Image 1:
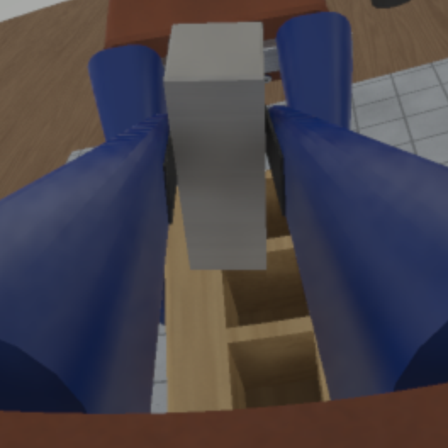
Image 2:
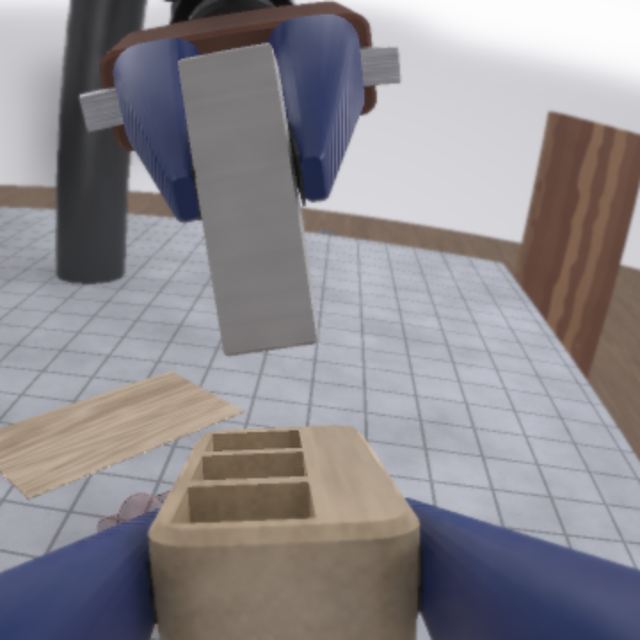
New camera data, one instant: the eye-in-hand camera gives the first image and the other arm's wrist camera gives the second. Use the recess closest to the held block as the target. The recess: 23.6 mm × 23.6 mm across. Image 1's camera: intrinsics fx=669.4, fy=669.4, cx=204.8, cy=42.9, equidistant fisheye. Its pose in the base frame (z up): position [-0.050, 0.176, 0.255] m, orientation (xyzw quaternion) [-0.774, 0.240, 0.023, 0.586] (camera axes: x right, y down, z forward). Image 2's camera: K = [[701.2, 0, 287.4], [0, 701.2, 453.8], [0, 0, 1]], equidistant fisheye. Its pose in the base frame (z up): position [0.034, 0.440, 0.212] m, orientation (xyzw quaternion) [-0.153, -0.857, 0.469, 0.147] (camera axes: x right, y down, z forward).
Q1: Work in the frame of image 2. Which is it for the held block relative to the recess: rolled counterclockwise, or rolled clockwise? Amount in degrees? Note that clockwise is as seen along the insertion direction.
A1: Clockwise, 5°
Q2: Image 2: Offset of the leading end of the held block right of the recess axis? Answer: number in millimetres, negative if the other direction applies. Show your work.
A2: Tip at x=274, y=344, recess at x=250, y=465
Gap along the axis ≈ 25.7 mm
Pushed straight in, it lands at x=279, y=463
Its miss has a component of 29.0 px right
Scale that way ≈ 4.62 px/mm
Offset = 29.0 / 4.62 = 6.3 mm
So: 6.3
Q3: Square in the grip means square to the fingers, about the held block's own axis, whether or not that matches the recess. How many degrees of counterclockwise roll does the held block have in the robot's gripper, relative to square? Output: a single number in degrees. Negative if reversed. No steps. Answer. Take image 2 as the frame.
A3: -5
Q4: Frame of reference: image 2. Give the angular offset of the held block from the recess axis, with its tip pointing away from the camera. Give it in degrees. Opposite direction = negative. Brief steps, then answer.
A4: If it were straight, the held block would be seen about 87° from end-on
It's seen about 84° from end-on
Its back end leans 87 - 84 = 3° closer to the camera, so its tip points farther from the camera
So: 3
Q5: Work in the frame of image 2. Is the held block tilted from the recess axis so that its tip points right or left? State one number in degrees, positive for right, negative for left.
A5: 6
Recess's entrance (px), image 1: x=264, y=286
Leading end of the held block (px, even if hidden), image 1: x=229, y=242
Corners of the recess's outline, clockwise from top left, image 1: x=220, y=258, x=299, y=246, x=310, y=315, x=226, y=328
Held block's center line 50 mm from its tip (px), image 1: x=218, y=93
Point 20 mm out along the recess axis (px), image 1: x=255, y=249
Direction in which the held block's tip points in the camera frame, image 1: [0.07, 0.81, 0.58]
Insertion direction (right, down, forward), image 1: [0.18, 0.76, 0.62]
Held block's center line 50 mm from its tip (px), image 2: x=238, y=112
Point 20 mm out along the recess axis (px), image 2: x=246, y=373
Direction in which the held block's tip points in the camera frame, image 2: [0.15, 0.95, 0.26]
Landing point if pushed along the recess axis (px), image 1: x=242, y=290
